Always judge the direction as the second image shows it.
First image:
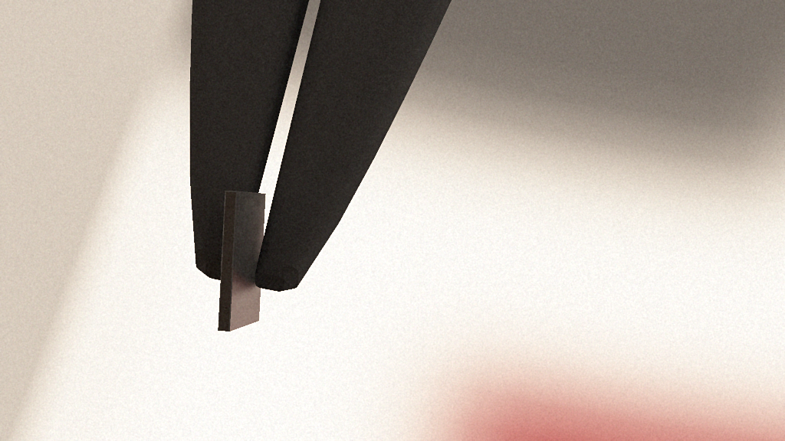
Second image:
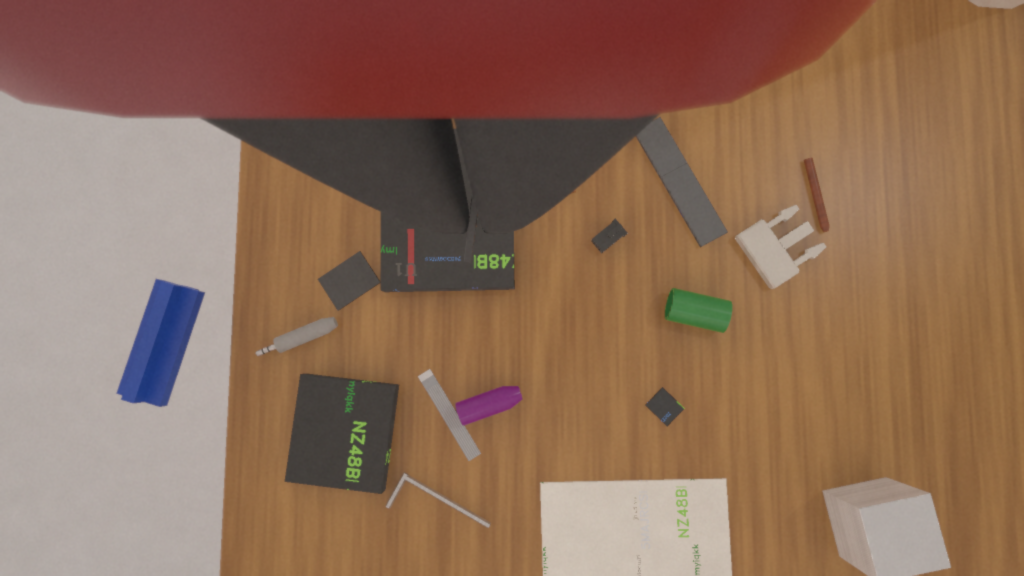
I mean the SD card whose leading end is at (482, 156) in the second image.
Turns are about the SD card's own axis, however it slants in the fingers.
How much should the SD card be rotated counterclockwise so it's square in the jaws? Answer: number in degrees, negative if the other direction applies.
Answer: 8
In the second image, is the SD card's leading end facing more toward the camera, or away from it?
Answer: away
